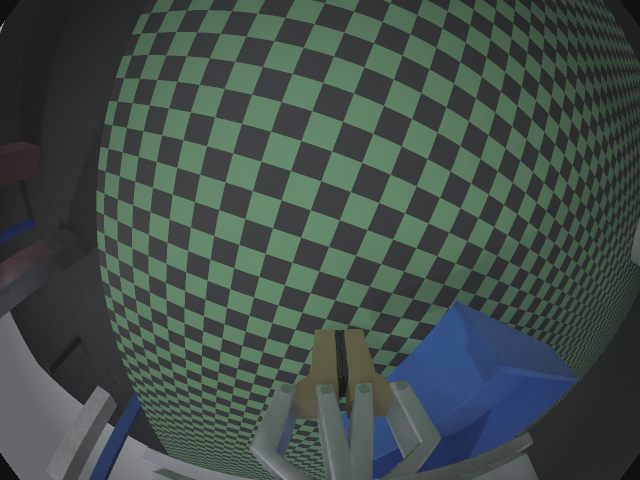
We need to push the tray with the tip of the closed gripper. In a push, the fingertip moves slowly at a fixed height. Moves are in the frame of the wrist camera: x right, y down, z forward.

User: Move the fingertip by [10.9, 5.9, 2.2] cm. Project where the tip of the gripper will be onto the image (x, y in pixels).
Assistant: [470, 381]

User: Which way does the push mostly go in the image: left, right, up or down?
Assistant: right

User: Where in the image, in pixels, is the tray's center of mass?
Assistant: [462, 410]

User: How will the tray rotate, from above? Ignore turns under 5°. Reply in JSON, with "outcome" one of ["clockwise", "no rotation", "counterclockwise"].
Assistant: {"outcome": "clockwise"}

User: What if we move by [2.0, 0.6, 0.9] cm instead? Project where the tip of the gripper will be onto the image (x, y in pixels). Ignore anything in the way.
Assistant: [371, 343]

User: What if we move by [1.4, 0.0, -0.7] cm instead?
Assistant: [365, 345]

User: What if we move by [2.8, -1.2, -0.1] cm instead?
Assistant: [391, 318]
